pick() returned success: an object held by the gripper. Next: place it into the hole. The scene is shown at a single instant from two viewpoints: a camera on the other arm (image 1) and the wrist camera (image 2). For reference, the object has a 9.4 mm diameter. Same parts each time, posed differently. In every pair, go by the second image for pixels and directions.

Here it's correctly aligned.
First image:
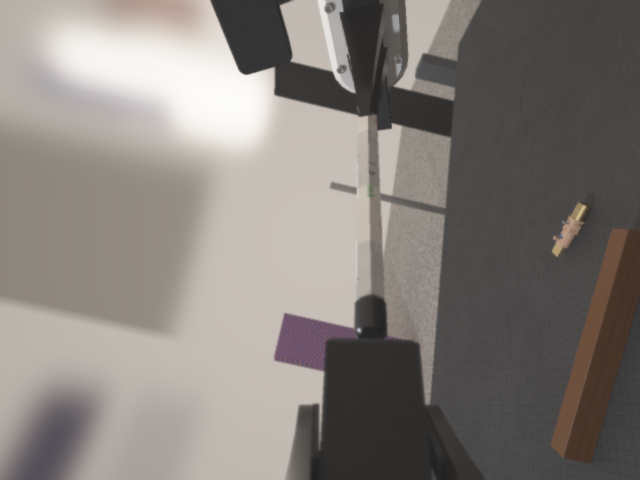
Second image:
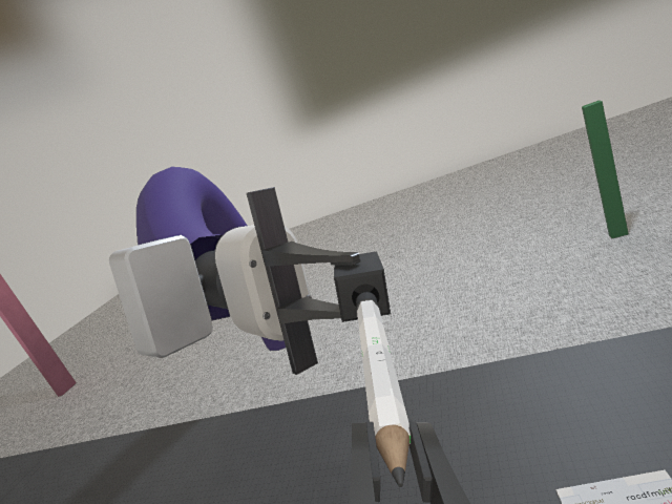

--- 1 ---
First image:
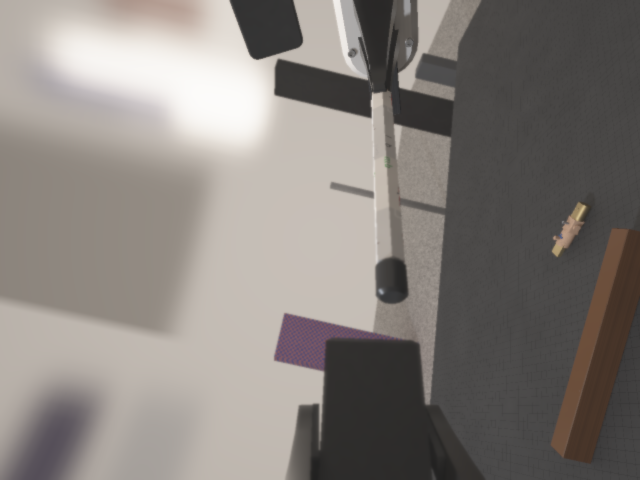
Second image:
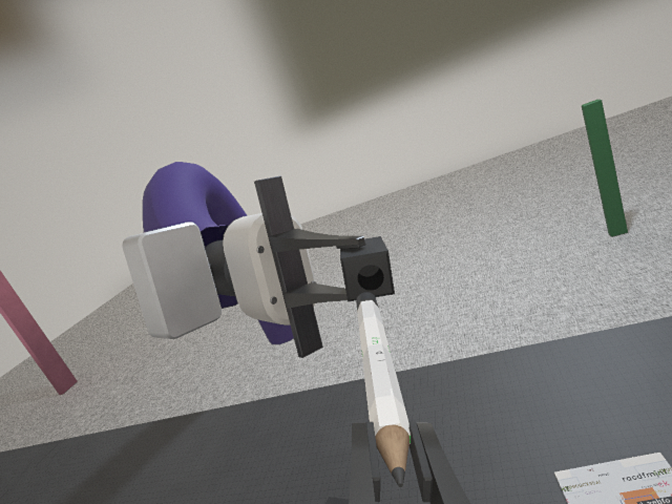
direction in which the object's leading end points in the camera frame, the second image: [0.01, -0.21, 0.98]

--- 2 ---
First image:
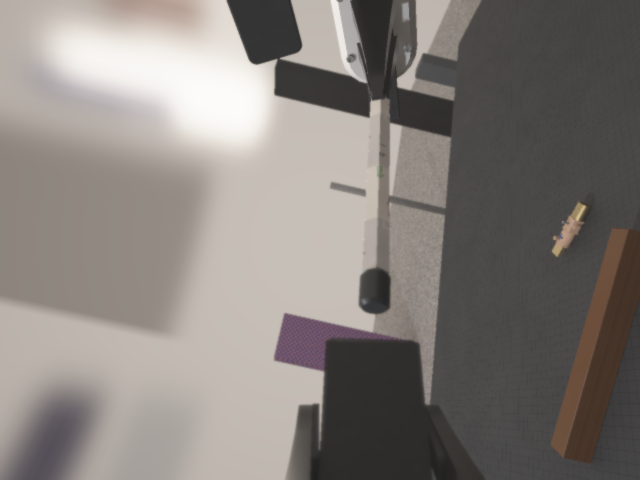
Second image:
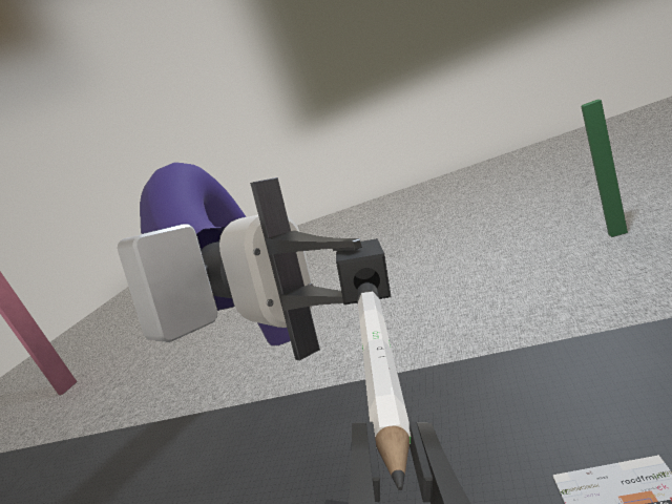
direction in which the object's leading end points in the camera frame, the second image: [0.01, -0.26, 0.97]

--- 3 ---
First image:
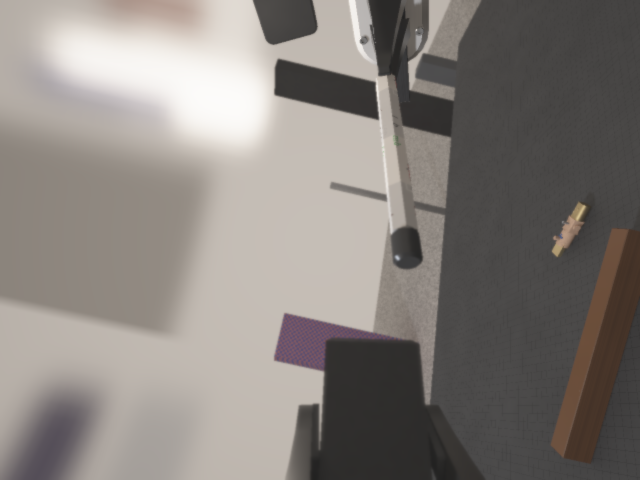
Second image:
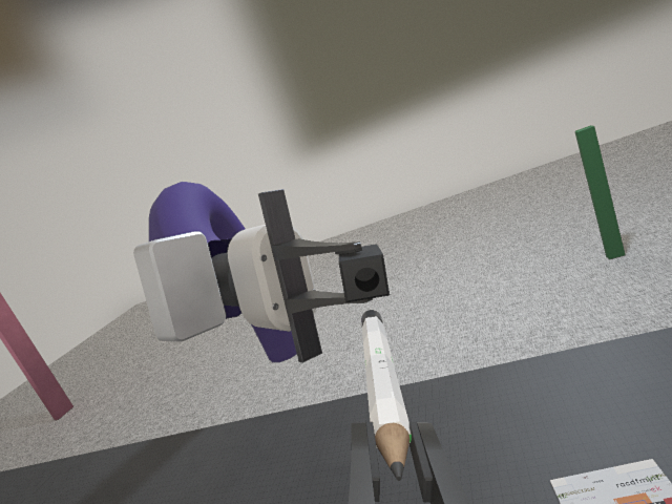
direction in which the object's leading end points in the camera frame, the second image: [0.03, -0.12, 0.99]

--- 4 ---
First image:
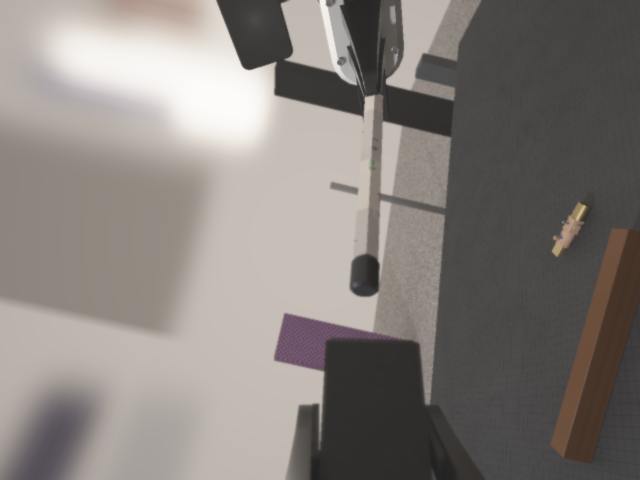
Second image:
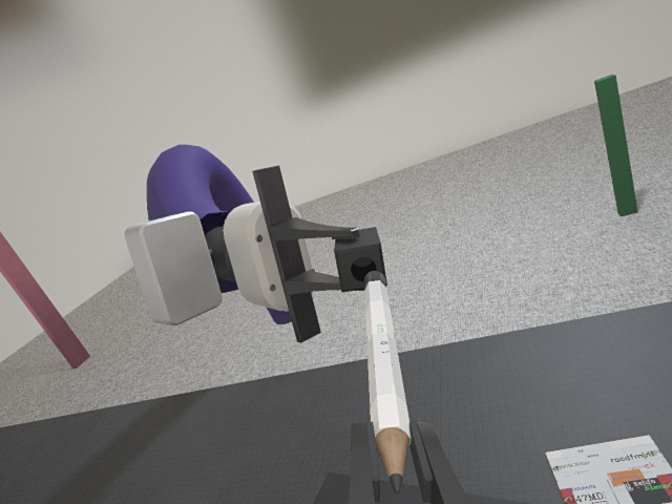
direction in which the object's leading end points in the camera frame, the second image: [0.05, -0.32, 0.95]

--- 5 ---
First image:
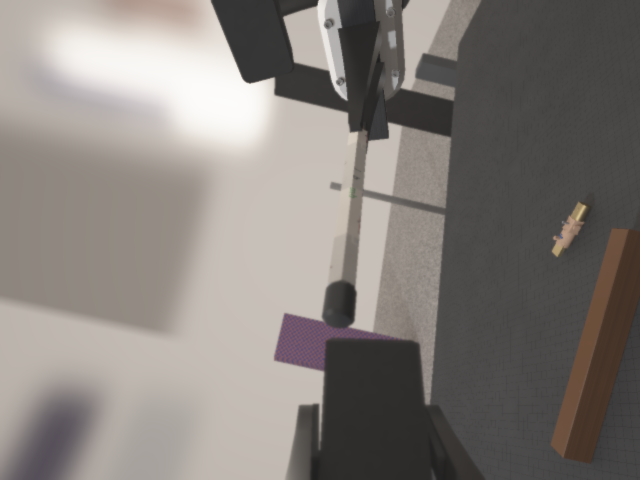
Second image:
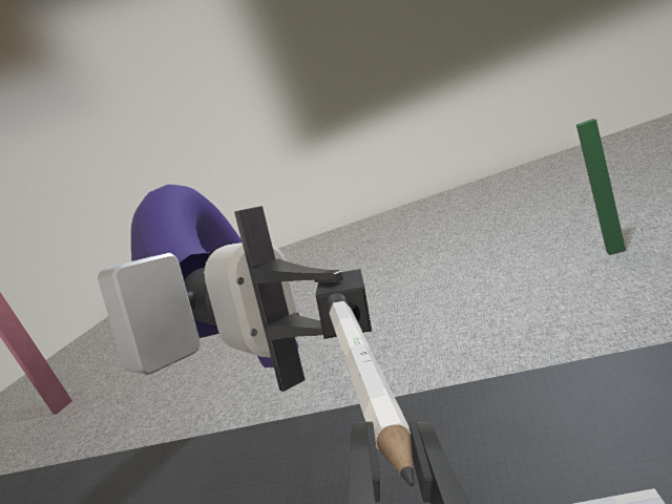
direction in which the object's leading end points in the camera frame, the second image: [-0.13, -0.21, 0.97]
